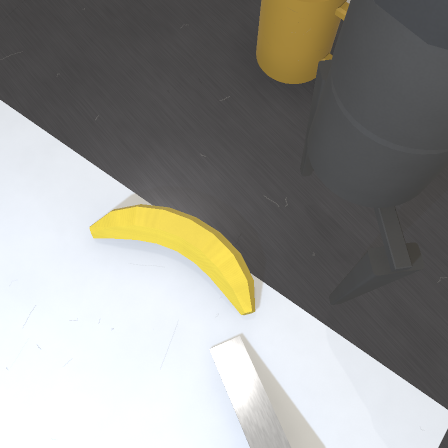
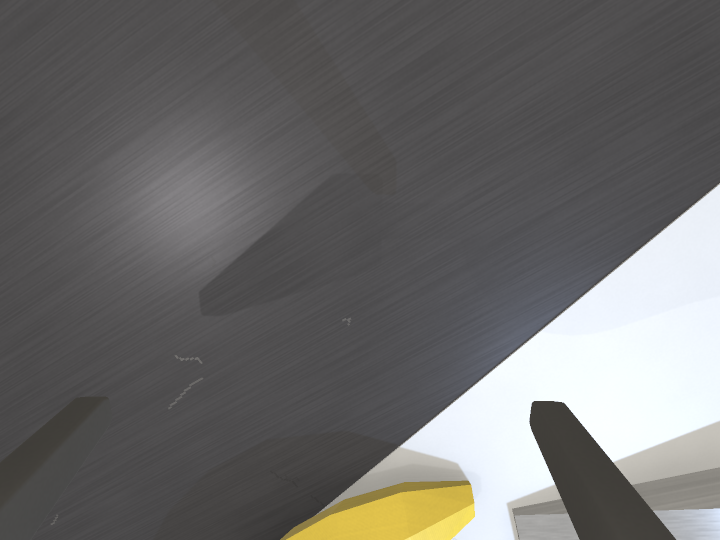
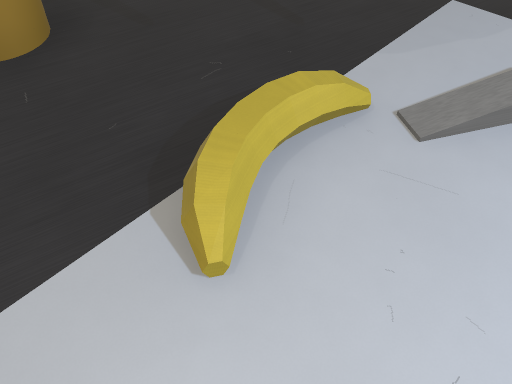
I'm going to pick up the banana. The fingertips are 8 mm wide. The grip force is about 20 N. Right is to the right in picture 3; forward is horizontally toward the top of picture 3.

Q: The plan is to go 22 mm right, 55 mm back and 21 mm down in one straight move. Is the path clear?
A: Yes
